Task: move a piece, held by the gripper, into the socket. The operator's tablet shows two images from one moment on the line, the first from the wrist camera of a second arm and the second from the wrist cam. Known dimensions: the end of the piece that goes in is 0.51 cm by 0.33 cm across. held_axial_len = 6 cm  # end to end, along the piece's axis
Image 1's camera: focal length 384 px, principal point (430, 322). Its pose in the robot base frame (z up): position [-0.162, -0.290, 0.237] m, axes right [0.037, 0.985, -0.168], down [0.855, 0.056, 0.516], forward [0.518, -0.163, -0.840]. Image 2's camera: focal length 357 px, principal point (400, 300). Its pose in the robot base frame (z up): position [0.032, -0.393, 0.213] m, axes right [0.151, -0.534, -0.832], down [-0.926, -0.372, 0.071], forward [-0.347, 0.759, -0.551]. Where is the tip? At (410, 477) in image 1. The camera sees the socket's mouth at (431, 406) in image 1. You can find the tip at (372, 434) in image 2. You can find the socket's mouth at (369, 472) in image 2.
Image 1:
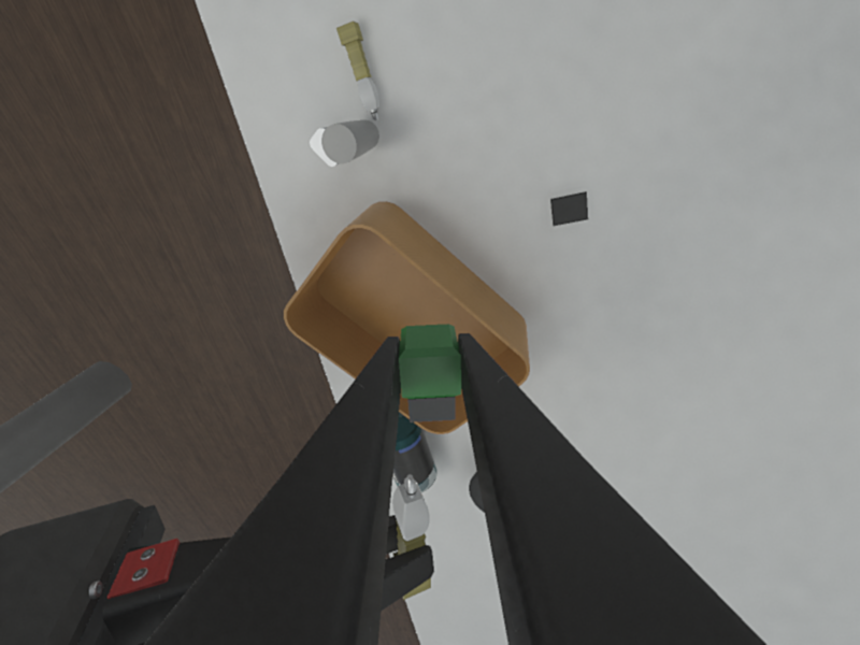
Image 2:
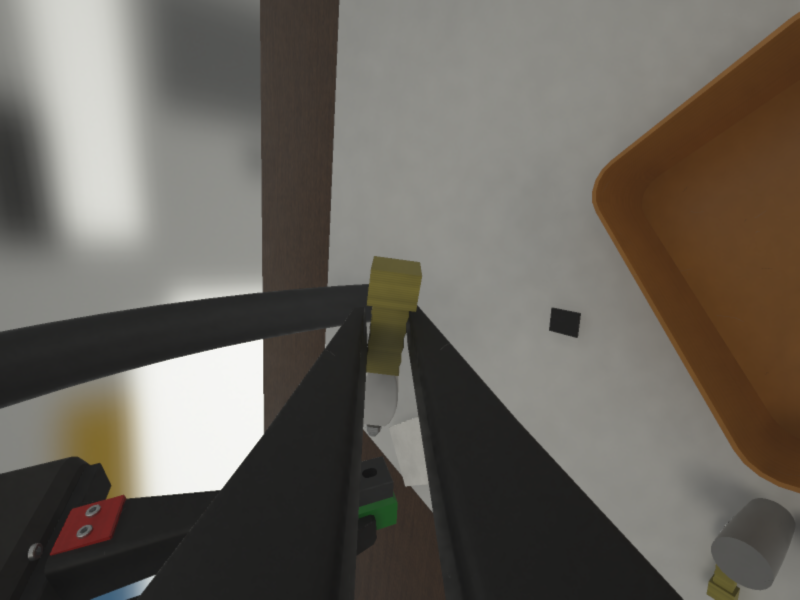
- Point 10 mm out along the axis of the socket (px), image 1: (432, 432)
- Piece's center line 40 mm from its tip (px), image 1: (411, 548)
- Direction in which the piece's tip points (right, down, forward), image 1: [0.01, -0.87, -0.49]
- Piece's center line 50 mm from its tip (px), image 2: (391, 299)
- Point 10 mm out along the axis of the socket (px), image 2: (369, 453)
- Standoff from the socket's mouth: 27.0 mm
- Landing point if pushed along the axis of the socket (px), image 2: (371, 491)
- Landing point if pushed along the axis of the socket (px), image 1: (404, 410)

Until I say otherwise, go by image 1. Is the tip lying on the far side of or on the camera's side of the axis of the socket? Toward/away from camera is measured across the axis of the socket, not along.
Camera's side

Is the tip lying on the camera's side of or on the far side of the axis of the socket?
Camera's side

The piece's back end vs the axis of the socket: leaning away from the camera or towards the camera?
Away

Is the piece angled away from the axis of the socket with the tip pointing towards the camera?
Yes

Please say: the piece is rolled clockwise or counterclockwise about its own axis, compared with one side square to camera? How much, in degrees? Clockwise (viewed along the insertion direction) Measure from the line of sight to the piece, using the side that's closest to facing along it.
Clockwise, 19°

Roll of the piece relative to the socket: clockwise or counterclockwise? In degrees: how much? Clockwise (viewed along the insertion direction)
Clockwise, 21°

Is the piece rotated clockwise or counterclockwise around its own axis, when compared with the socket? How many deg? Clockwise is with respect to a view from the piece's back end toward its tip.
Clockwise, 21°

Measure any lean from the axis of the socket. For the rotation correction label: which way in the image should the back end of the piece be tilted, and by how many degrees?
Right, 3°

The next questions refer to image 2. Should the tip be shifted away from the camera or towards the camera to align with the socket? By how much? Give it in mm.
Away, 8.3 mm

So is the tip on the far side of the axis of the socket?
No
